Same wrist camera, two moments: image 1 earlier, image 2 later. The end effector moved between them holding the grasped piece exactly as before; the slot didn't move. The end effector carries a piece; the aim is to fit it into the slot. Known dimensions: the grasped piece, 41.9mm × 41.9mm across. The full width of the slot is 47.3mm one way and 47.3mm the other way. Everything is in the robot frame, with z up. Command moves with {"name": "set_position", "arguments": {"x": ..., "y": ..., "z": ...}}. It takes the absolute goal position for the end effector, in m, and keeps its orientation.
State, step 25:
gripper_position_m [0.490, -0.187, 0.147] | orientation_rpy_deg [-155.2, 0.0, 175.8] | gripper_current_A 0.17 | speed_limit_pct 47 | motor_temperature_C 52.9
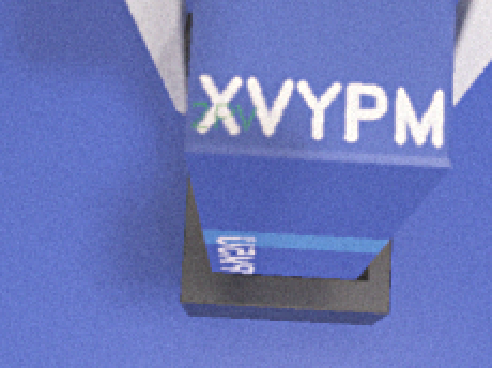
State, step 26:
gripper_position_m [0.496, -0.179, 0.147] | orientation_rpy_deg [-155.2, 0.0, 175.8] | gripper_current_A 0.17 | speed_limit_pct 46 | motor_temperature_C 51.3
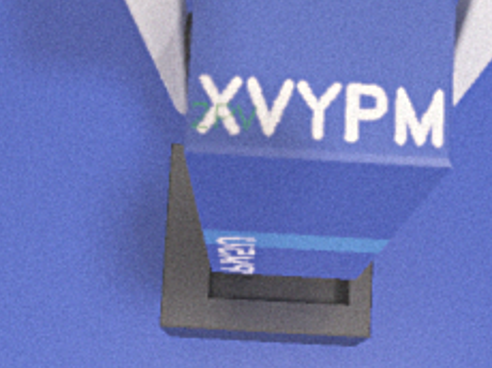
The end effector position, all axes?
[0.496, -0.179, 0.147]
